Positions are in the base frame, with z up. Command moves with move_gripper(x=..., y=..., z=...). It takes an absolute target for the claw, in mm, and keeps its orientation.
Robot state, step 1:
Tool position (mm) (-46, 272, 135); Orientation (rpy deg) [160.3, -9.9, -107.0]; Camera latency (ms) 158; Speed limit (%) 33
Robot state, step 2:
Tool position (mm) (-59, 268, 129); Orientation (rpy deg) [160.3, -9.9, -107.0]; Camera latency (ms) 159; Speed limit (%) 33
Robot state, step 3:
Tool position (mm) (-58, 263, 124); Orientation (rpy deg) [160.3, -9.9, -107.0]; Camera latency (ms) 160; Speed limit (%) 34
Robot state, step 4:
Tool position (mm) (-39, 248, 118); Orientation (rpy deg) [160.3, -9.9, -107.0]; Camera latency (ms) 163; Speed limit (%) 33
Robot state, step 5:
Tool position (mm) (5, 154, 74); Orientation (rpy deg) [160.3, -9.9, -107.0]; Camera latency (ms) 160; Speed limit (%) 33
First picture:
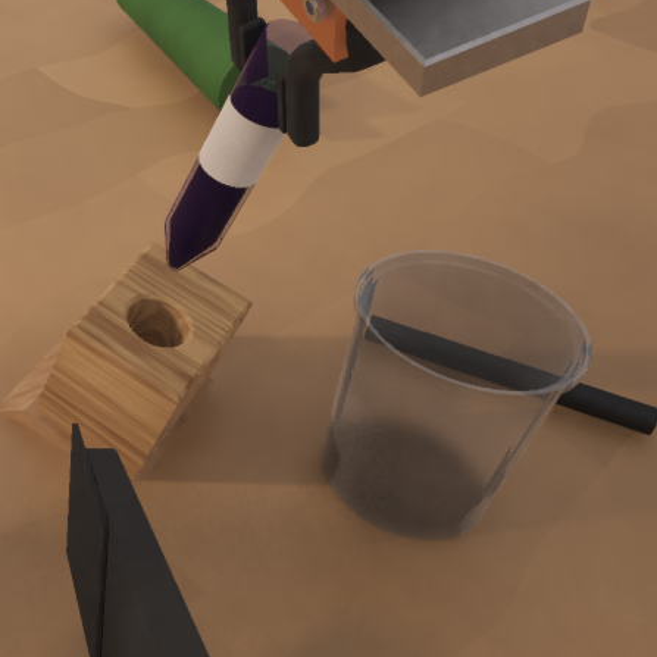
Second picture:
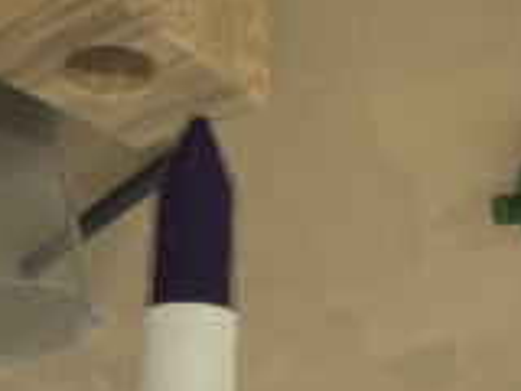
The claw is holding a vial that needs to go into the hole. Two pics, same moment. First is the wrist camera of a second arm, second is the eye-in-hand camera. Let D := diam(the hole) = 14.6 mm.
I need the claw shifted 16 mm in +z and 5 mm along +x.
move_gripper(x=10, y=154, z=90)
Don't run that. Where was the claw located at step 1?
(-46, 272, 135)
